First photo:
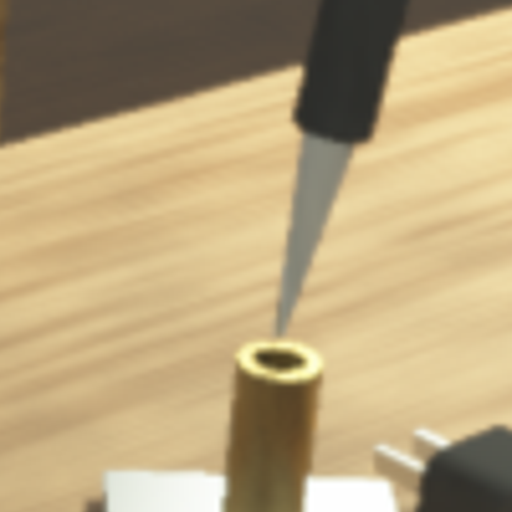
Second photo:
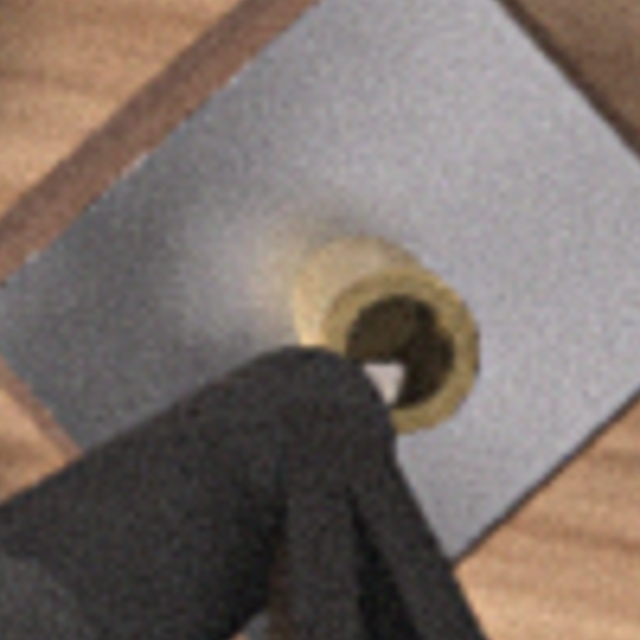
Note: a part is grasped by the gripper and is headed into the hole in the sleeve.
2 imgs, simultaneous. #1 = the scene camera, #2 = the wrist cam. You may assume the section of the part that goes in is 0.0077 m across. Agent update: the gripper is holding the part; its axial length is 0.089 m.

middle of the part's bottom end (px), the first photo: (278, 336)
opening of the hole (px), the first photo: (279, 359)
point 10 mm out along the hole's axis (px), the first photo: (287, 293)
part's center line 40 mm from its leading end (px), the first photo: (351, 51)
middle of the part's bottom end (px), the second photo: (391, 374)
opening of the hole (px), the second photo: (399, 352)
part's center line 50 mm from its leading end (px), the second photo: (223, 498)
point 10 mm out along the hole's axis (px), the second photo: (413, 369)
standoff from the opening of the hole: 2.8 mm
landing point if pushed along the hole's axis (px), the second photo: (388, 369)
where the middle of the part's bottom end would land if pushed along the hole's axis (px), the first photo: (276, 354)

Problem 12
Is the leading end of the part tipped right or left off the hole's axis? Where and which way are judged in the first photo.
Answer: left

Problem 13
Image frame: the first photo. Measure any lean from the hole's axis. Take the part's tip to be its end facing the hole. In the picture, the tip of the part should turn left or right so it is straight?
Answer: right

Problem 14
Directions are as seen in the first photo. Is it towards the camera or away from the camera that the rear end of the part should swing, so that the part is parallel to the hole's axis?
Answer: towards

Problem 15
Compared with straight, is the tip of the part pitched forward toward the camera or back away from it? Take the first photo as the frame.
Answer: The tip is pitched forward toward the camera.

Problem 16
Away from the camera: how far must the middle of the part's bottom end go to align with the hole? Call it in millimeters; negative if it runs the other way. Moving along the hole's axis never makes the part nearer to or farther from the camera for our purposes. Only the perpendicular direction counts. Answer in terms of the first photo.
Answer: -1.4

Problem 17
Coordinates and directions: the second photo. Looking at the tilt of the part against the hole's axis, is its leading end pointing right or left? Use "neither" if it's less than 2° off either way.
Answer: right

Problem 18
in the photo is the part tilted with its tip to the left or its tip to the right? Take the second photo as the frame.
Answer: right
